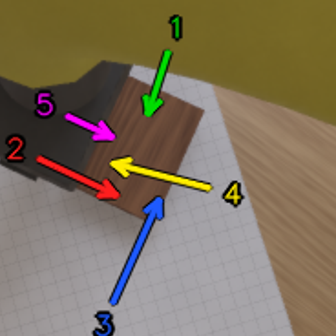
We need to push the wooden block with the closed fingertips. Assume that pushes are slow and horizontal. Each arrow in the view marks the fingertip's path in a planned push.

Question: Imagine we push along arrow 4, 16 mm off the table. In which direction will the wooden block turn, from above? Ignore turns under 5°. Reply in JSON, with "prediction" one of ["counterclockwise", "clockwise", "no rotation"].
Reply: {"prediction": "clockwise"}
